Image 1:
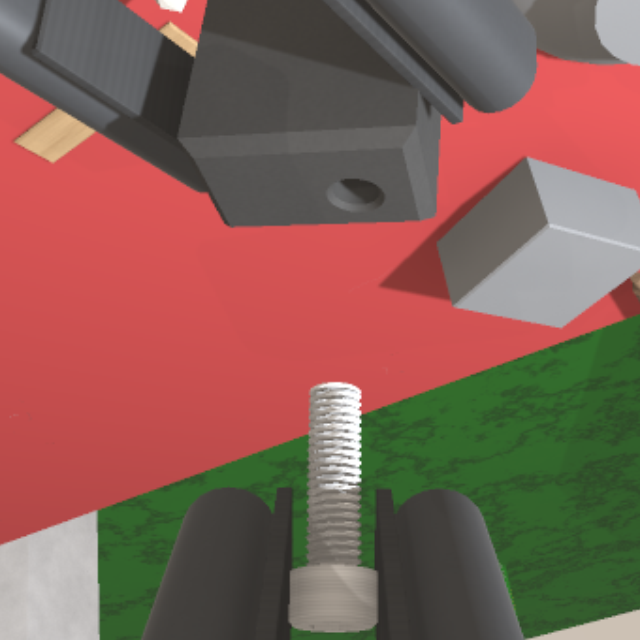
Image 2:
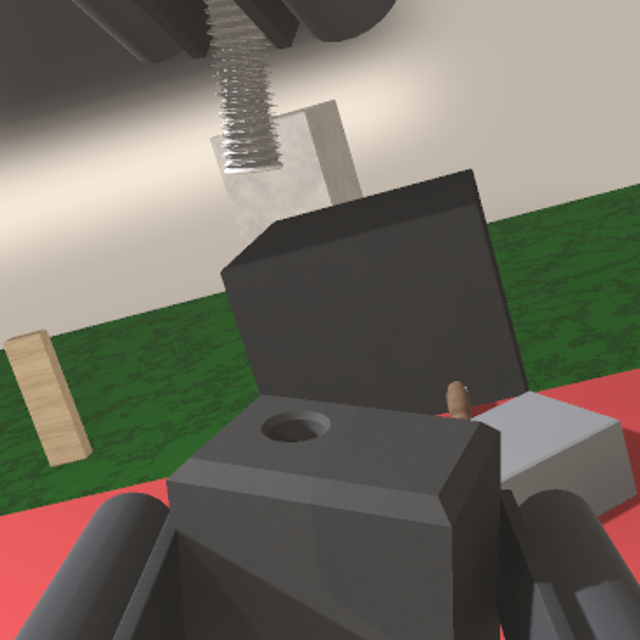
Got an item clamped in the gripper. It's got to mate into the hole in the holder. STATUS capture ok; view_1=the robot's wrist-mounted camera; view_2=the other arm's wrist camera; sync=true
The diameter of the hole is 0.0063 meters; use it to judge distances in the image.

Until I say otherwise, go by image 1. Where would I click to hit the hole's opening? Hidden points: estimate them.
(355, 195)

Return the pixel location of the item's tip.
(334, 390)

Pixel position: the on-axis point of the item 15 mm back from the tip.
(334, 523)

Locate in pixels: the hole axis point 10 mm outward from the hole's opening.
(349, 261)

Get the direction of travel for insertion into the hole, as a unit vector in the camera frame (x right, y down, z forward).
[0.09, -0.86, 0.50]

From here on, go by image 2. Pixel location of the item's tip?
(254, 170)

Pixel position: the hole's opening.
(296, 425)

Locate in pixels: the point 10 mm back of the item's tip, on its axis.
(242, 65)

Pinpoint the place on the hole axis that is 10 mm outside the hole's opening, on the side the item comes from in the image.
(290, 341)

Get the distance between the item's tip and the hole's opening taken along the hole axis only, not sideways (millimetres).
29.3

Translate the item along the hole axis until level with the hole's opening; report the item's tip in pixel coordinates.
(275, 439)

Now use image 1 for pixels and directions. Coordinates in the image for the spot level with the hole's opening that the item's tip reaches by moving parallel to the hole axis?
(356, 180)

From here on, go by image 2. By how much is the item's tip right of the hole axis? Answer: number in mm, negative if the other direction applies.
-2.3

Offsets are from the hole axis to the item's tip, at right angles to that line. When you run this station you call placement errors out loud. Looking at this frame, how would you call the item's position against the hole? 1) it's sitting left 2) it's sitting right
1

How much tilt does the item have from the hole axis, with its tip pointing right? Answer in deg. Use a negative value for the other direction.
2.2

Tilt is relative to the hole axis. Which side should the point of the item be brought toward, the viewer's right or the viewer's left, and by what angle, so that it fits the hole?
The viewer's left, 2.2°

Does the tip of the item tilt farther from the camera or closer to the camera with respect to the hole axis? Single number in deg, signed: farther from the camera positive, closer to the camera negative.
-5.2

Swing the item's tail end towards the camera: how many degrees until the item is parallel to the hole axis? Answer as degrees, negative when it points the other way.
5.2

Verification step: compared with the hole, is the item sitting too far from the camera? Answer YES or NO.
NO

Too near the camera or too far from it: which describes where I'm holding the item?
Too near the camera.
